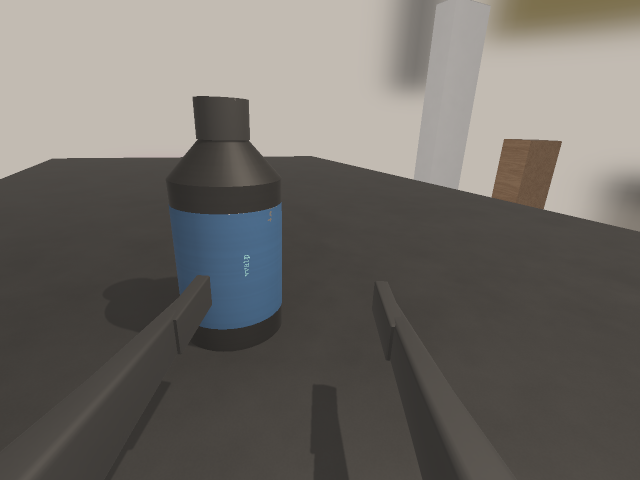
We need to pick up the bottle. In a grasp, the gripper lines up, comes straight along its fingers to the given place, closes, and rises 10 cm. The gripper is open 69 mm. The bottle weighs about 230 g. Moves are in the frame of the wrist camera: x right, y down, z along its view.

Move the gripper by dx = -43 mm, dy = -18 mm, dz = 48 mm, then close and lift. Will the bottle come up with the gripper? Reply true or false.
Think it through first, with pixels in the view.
Open fingertips: [164, 246] and [284, 250]
Their height above the table: 54 mm
Way in: clear.
The fingers overlap it by 22 mm from their tips.
Width at the pads: 57 mm
Once gripped, the pads press on it about 20° from head-on.
Weight: about 230 g
Center of mass: [230, 241]
The pads can hold that.
Answer: true
